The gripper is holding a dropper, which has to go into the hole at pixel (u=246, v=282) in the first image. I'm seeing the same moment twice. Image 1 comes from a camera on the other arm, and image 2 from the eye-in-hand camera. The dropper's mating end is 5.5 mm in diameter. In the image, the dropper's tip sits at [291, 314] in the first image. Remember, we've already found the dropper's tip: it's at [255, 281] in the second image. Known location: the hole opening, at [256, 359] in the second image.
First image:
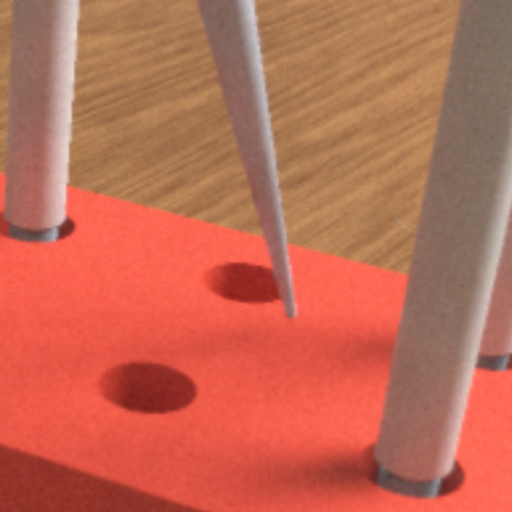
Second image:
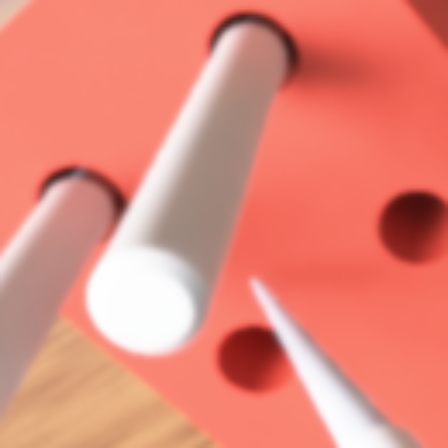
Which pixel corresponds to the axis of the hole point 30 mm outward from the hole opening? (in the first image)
[282, 11]
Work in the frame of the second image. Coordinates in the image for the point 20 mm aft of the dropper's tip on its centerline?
[306, 351]
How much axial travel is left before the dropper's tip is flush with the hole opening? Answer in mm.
2 mm
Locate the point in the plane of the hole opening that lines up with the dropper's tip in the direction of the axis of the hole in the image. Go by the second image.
[257, 274]
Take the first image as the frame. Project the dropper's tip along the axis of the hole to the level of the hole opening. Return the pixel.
[288, 332]
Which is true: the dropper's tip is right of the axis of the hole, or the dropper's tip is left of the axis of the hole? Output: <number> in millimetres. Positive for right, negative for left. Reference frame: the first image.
+5
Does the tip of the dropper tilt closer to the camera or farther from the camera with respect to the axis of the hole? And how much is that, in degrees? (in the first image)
12.0 degrees farther
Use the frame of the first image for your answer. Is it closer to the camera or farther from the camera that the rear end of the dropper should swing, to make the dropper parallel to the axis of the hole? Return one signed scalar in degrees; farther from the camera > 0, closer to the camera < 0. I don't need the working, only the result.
+12.0
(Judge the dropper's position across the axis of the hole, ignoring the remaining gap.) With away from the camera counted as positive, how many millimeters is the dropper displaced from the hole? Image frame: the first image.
-10 mm
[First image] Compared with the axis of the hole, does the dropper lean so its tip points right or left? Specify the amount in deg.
16.1 degrees right
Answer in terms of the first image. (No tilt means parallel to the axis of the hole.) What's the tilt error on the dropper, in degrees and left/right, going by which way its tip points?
16.1° right
